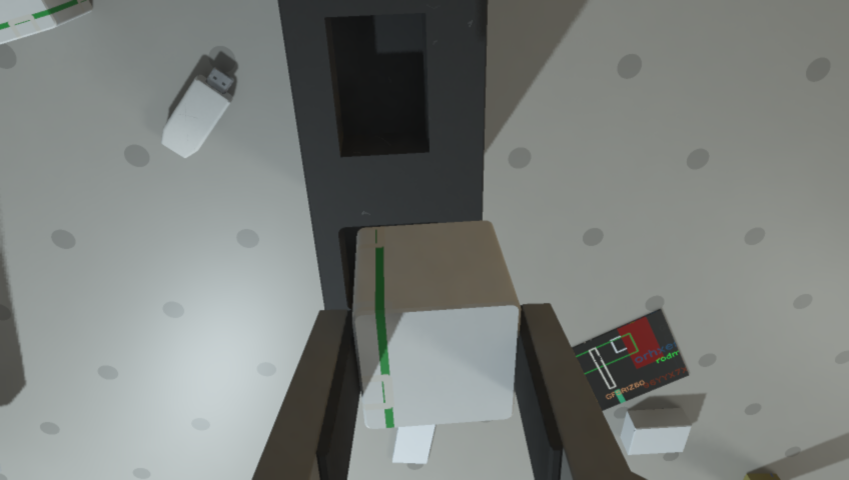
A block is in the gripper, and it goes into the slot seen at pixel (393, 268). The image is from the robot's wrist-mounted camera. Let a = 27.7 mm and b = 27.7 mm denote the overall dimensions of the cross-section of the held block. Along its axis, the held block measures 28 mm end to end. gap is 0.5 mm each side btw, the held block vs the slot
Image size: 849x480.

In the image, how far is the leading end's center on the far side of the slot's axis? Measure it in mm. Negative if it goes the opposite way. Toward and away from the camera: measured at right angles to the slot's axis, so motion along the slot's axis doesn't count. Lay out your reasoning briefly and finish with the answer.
Leading end at [427, 278], slot at [393, 268]
Gap along the axis ≈ 36.2 mm
Pushed straight in, it lands at [417, 201]
Its miss has a component of 64.9 px nearer to the camera
Scale that way ≈ 3.1 px/mm
Offset = 64.9 / 3.1 = 20.9 mm
Answer: -20.9
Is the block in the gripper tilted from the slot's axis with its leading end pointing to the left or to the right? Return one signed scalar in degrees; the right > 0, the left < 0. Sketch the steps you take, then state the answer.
Leading end at [427, 278]
20 mm back along its center line: [434, 340]
If it were straight, that would be at [434, 340]
The difference has a component of 0.3 px to the right
At about 5.39 px/mm, that's 0.3 / 5.39 = 0.1 mm
Its back end leans asin(0.1 / 20) = 0° that way
Answer: 0
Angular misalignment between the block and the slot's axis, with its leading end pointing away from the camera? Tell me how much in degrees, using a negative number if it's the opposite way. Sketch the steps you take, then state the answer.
If it were straight, the block would be seen about 35° from end-on
It's seen about 35° from end-on
Its back end leans 35 - 35 = 0°
Answer: 0
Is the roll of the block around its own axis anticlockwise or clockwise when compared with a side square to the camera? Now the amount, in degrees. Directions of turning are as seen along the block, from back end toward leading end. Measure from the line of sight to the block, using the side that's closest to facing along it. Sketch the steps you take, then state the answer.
Across its leading end, its midline runs from [364, 282] to [489, 274]
Square to the camera, that would run from [365, 286] to [489, 271]
So it's rolled about 4° clockwise
Answer: 4° clockwise
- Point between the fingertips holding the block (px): [435, 339]
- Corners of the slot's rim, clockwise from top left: [337, 227], [442, 221], [443, 304], [347, 310]
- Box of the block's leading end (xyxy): [359, 220, 490, 331]
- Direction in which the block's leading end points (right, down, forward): [-0.07, -0.52, 0.85]
